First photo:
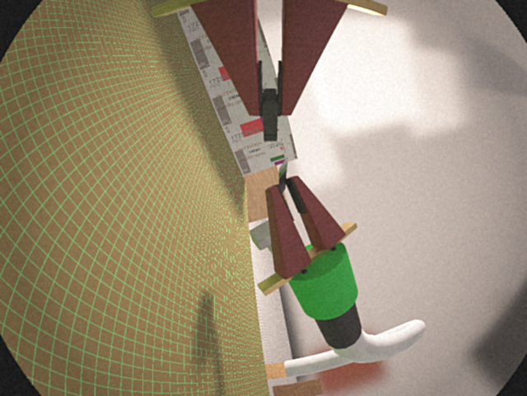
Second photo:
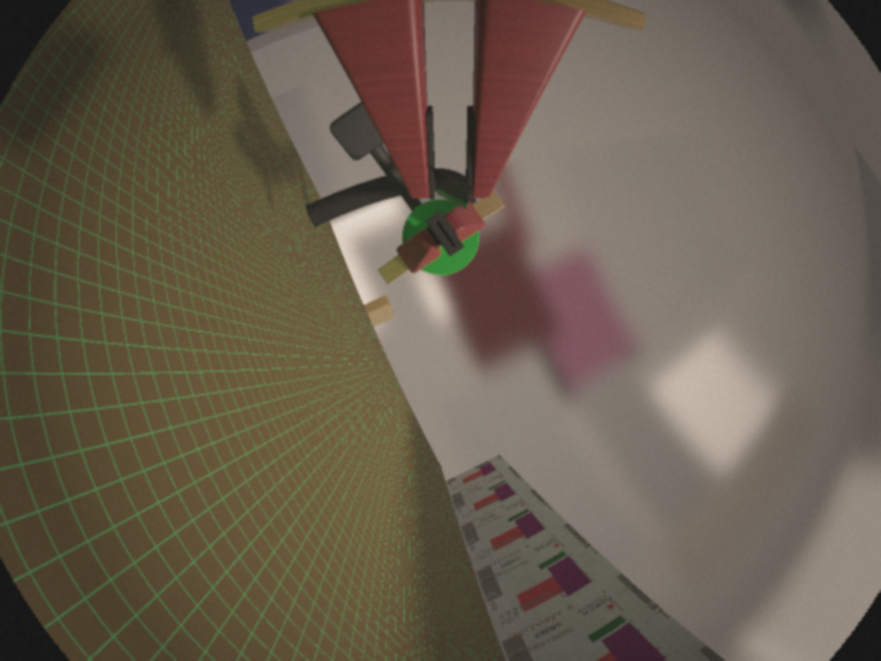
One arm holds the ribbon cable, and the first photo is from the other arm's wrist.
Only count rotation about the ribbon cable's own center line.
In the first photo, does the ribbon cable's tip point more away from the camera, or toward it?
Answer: toward
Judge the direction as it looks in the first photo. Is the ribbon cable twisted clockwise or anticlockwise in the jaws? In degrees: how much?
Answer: 29 deg anticlockwise
